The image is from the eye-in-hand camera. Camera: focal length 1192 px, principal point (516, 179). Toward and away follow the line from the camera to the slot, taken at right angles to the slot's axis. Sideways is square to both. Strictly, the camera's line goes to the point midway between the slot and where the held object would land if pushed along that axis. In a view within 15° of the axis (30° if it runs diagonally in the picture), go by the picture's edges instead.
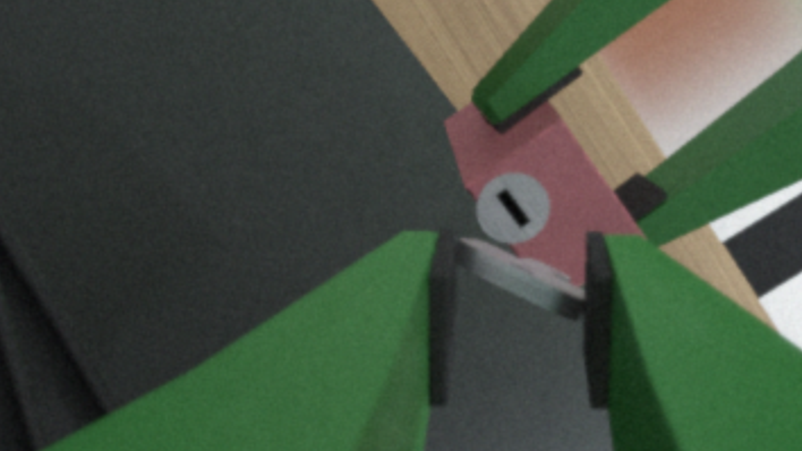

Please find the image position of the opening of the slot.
(513, 208)
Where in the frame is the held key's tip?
(551, 274)
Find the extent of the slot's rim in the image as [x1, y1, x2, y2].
[495, 187, 530, 228]
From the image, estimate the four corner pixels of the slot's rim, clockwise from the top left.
(495, 195), (506, 187), (530, 221), (520, 228)
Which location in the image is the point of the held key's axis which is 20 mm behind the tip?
(535, 276)
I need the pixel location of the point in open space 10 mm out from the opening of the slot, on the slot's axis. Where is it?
(520, 224)
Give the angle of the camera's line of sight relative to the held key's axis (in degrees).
7
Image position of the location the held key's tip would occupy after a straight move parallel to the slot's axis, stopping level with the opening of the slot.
(529, 225)
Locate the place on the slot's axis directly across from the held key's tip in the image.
(533, 255)
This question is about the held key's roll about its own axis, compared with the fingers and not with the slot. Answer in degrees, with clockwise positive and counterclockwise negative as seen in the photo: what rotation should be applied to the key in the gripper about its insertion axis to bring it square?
-25°
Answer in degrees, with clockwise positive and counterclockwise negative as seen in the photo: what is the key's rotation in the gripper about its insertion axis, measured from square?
+25°
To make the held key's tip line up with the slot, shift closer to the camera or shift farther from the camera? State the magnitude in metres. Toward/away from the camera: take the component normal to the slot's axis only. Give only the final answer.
0.0045 m closer
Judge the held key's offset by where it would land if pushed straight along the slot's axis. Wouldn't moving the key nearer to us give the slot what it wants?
Yes
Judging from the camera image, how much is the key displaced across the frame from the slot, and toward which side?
1.5 mm toward the right
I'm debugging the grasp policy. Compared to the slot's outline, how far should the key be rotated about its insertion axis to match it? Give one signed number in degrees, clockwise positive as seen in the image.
30°
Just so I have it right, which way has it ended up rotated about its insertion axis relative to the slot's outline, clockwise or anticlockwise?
Anticlockwise
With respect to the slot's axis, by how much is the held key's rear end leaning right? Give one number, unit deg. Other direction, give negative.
-7
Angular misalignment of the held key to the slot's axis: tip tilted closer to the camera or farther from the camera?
farther
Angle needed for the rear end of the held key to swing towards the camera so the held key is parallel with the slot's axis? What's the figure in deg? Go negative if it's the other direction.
-24
